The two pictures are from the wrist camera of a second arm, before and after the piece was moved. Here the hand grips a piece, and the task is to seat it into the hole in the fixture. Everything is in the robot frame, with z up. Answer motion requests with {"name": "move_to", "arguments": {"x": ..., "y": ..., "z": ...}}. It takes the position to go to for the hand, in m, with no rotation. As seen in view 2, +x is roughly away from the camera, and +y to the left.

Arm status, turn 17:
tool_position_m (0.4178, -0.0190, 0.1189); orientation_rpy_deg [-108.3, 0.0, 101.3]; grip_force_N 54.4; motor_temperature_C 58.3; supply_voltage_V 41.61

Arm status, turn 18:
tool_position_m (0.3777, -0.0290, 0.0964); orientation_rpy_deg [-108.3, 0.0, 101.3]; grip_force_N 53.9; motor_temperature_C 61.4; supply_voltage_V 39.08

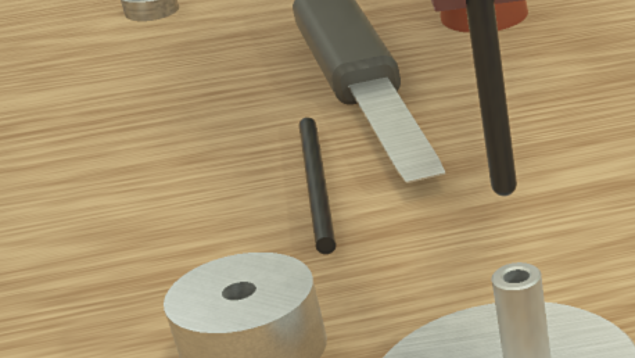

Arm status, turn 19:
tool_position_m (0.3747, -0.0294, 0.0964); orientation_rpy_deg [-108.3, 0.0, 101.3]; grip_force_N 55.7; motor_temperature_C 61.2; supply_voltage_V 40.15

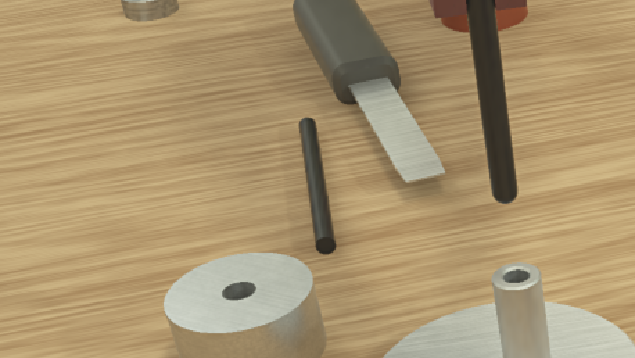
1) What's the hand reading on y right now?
-0.0294
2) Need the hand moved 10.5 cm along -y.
{"name": "move_to", "arguments": {"x": 0.3747, "y": -0.1344, "z": 0.0964}}
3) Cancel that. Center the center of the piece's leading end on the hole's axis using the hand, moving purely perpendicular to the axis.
{"name": "move_to", "arguments": {"x": 0.3747, "y": -0.0294, "z": 0.0964}}
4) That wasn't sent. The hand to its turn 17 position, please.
{"name": "move_to", "arguments": {"x": 0.4178, "y": -0.0190, "z": 0.1189}}
